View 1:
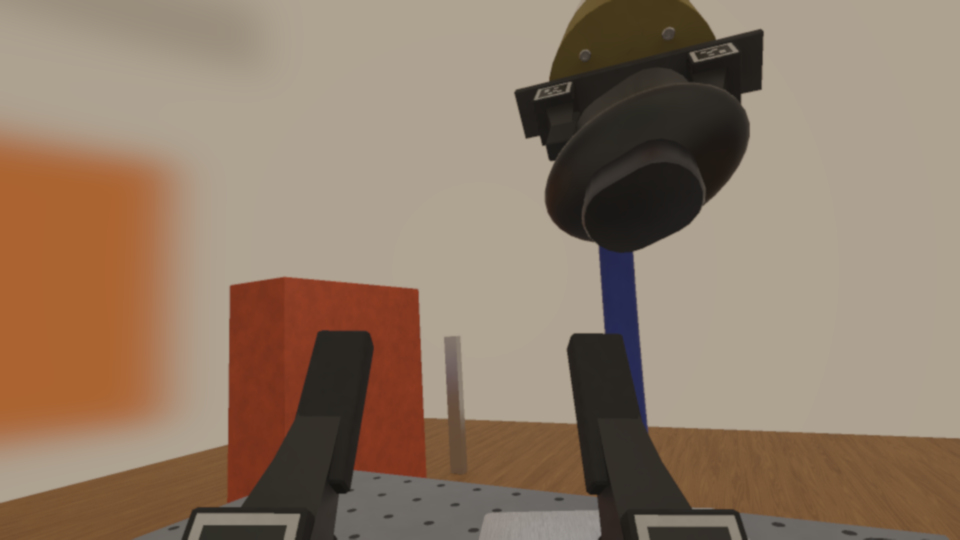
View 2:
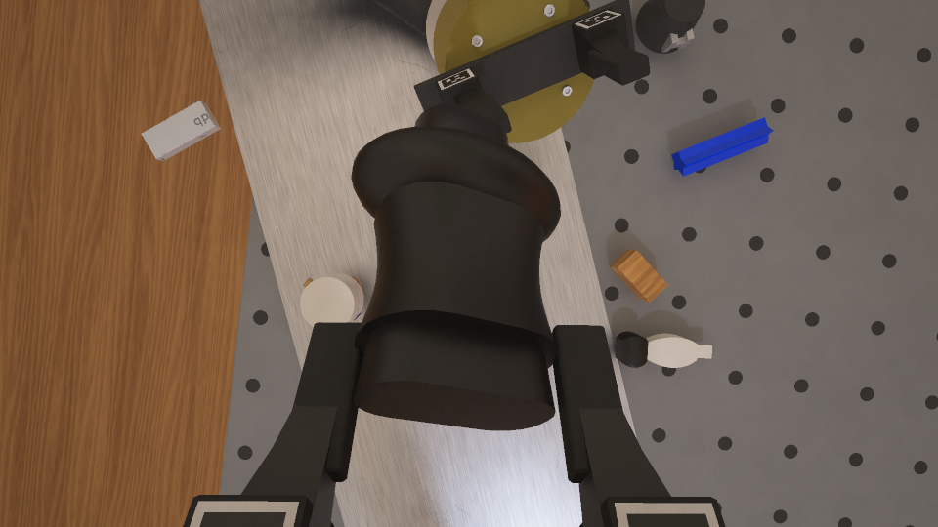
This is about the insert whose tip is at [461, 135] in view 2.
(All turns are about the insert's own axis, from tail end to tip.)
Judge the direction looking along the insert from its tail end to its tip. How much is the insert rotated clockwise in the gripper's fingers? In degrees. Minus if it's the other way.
23
